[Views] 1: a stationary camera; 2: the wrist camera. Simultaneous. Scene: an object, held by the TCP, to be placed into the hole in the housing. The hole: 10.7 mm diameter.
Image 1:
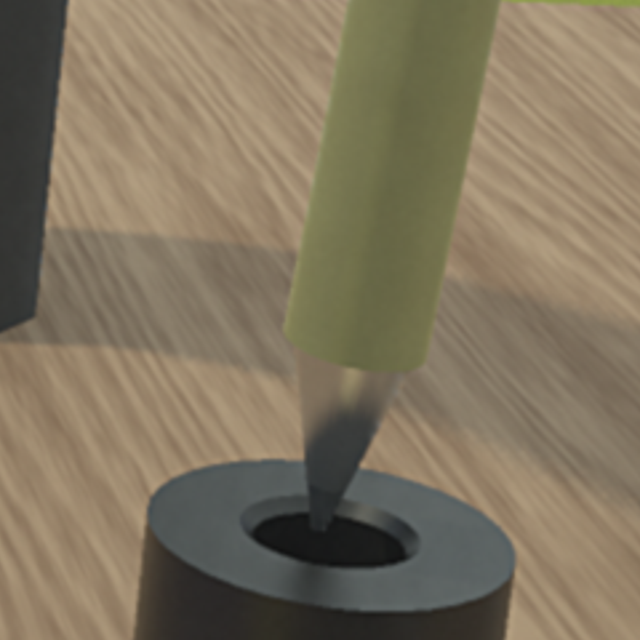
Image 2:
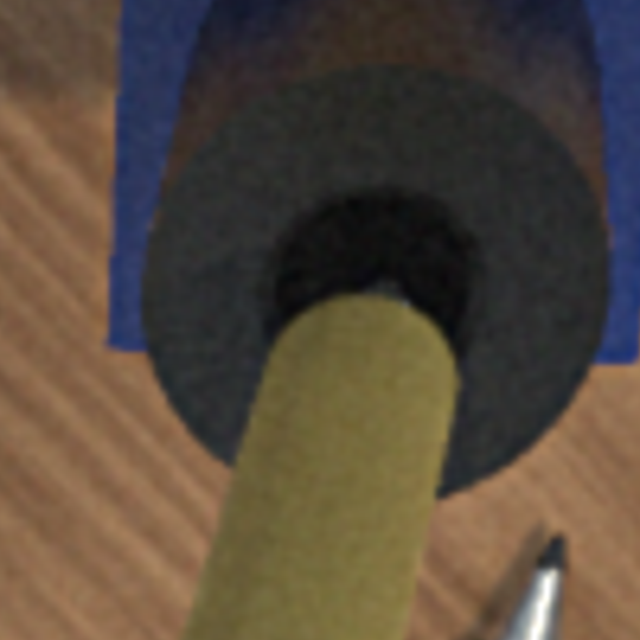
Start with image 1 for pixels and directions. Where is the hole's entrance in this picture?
(330, 531)
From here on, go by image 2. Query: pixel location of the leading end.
(386, 287)
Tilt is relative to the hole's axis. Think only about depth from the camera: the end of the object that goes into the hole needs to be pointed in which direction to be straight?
Away from the camera
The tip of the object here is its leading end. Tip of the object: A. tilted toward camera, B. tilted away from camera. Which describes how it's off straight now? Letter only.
A
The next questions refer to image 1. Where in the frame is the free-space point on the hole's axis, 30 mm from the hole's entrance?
(379, 118)
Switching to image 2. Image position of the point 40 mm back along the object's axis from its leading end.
(301, 608)
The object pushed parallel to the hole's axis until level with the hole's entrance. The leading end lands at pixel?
(386, 286)
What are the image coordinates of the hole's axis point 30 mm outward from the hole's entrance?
(353, 512)
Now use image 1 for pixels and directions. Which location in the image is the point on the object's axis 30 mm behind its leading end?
(399, 120)
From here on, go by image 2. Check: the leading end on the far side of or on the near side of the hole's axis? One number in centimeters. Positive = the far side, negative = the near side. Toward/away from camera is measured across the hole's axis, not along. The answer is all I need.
-0.05
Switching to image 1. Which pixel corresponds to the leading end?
(318, 528)
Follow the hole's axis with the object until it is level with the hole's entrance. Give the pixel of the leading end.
(317, 530)
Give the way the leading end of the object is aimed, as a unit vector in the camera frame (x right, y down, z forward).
[-0.14, 0.95, 0.26]
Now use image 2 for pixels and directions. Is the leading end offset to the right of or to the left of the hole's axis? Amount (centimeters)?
right, 0.07 cm
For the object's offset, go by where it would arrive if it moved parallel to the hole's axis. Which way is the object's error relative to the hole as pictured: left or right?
Right
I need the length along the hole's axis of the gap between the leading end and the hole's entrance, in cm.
0.02 cm
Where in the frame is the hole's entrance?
(372, 295)
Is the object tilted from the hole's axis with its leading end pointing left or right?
right
